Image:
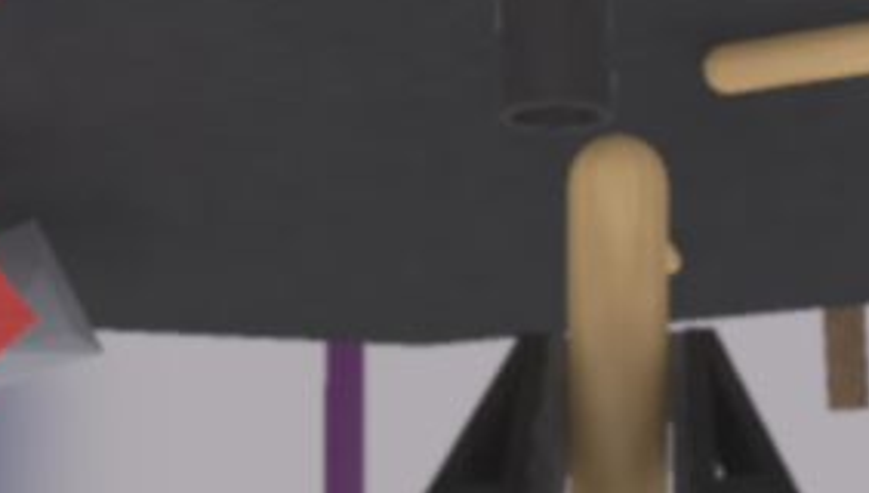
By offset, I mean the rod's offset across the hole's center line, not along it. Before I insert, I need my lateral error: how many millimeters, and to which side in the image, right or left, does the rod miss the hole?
6 mm, right

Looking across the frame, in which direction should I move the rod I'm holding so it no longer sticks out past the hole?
To the left.

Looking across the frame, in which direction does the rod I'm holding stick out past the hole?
To the right.

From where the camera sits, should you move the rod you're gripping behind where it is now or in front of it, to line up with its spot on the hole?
Behind

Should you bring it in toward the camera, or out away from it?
Out away from it
